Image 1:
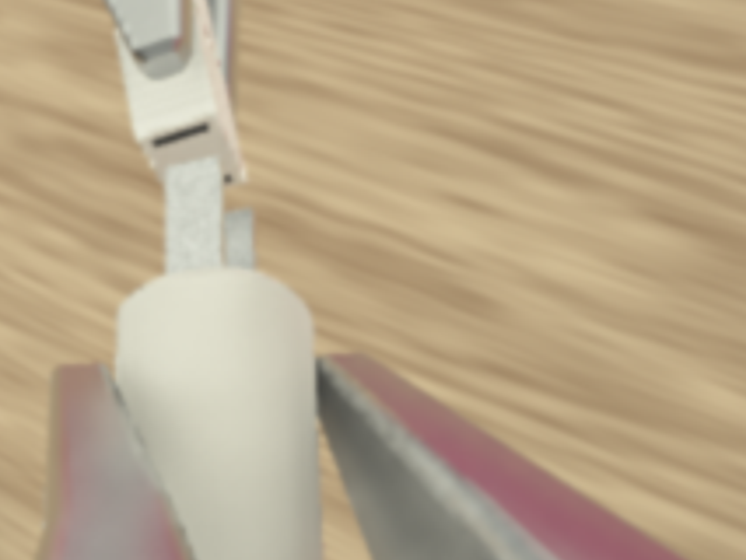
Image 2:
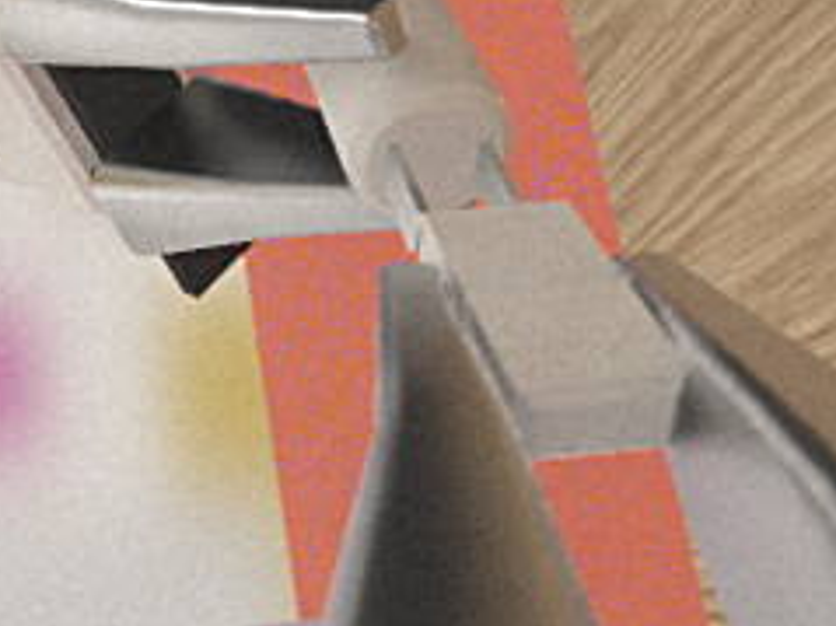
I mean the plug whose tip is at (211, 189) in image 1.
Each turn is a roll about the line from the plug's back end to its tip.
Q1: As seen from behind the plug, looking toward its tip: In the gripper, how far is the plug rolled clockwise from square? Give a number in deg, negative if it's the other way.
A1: -29

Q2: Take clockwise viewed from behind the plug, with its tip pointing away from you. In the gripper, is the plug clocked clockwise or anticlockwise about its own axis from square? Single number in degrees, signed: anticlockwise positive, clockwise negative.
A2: 29

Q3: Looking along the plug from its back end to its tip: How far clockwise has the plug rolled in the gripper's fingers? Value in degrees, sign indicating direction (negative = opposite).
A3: -29

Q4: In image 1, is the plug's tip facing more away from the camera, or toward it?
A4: away

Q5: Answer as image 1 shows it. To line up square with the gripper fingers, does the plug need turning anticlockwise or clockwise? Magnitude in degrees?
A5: 29° clockwise
